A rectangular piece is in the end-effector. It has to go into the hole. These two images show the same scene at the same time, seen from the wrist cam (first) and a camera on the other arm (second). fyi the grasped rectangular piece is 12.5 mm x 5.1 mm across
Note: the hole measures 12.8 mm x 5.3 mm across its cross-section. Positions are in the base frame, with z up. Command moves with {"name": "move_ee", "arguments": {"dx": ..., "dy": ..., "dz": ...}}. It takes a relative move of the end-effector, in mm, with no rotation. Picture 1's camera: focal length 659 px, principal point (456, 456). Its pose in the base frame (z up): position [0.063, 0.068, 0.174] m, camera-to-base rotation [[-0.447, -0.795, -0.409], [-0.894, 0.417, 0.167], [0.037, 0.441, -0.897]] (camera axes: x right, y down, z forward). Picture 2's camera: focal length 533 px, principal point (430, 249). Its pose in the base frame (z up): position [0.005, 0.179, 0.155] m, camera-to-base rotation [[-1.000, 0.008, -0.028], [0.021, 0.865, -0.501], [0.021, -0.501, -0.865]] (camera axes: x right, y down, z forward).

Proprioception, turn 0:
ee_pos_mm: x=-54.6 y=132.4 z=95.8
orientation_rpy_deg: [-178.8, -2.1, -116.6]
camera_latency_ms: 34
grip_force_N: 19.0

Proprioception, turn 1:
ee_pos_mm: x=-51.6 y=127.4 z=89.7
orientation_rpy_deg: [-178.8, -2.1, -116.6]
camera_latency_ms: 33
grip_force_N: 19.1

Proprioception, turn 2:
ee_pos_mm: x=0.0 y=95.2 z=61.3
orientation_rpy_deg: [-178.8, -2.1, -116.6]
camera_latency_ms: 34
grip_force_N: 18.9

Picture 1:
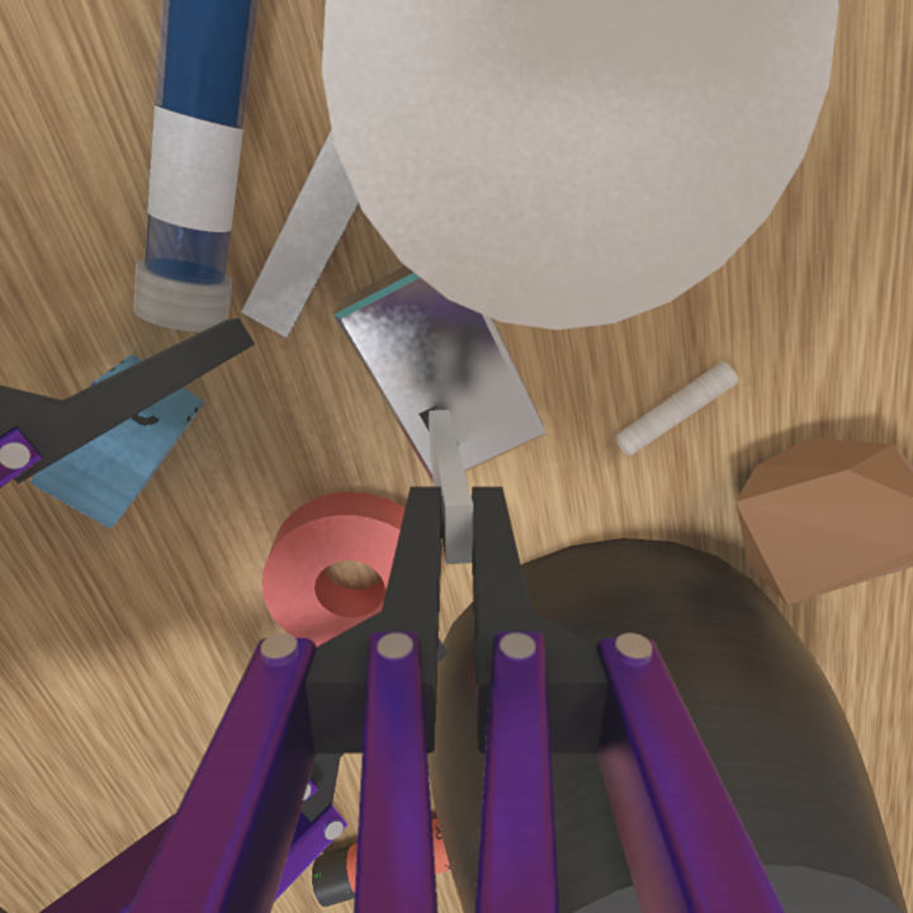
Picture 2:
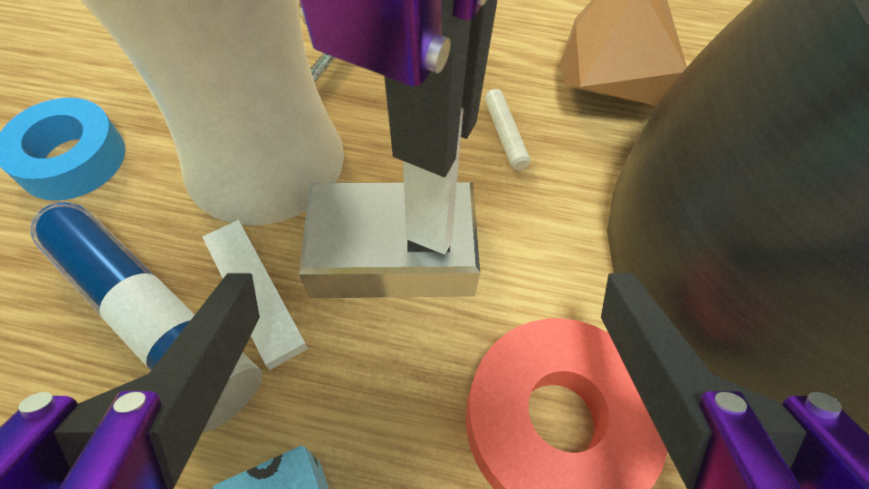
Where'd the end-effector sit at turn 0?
x=-54.6 y=132.4 z=95.8

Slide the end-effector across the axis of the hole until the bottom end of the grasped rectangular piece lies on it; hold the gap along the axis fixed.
{"name": "move_ee", "arguments": {"dx": 0.1, "dy": 0.0, "dz": 0.0}}

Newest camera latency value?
34 ms
